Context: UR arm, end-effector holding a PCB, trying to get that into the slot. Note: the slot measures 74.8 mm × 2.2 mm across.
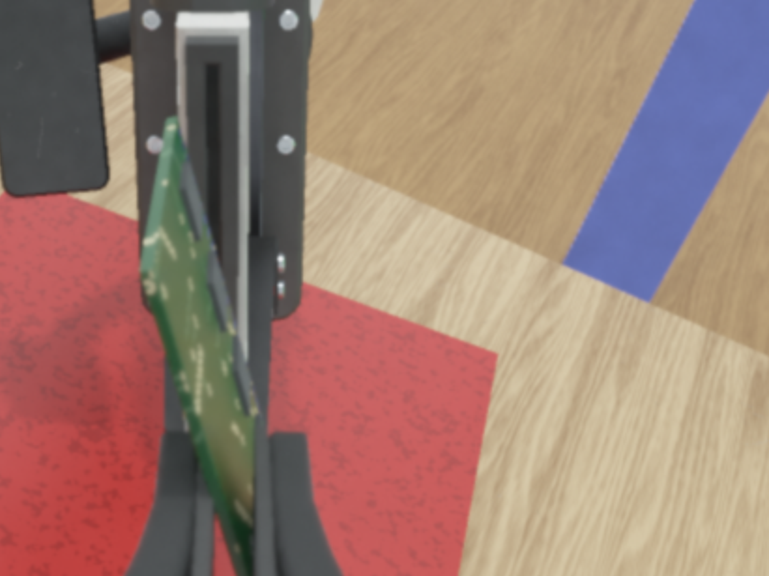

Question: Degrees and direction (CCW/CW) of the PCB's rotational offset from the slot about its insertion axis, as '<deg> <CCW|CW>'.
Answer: 14.6 CCW
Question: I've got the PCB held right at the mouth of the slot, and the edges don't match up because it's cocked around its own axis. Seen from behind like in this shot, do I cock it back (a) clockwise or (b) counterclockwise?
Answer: a
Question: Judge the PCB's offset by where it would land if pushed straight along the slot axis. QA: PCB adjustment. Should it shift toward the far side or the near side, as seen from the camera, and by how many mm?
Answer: Near side, 2 mm
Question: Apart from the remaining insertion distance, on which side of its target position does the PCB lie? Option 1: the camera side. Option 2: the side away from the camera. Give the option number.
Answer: 2
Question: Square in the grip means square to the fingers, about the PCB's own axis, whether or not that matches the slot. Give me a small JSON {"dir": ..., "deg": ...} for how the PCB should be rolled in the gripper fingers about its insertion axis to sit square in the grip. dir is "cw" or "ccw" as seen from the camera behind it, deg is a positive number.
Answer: {"dir": "cw", "deg": 14.6}
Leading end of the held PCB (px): (234,338)
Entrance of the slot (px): (213,283)
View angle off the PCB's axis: 24.3 degrees
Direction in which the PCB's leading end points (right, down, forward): [-0.01, -0.48, 0.88]
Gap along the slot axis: 19 mm
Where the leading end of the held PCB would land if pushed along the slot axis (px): (234,292)
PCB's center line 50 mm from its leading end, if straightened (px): (234,500)
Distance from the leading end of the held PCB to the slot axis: 4 mm
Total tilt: 0.0 degrees
